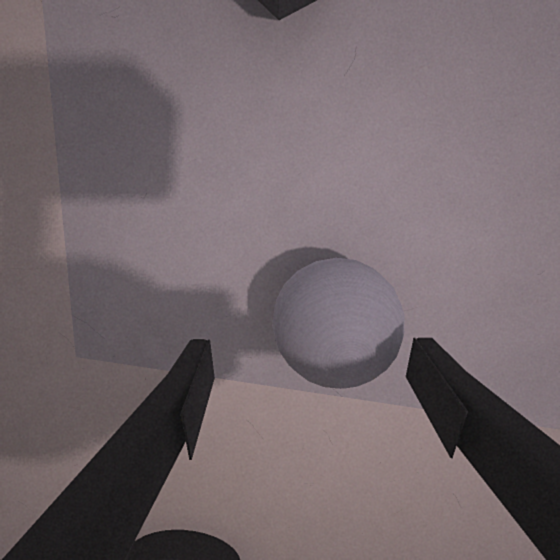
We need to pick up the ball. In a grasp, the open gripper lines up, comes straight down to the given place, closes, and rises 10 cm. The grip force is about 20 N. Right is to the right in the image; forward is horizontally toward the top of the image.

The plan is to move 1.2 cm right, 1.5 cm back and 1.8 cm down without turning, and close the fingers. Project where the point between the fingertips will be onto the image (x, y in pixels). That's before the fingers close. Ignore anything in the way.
(333, 358)

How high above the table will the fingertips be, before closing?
3.1 cm

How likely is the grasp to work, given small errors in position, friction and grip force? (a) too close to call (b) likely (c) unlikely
b

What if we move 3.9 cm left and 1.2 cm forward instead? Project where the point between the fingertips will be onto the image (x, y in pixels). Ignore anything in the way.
(186, 327)

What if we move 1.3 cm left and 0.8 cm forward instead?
(271, 337)
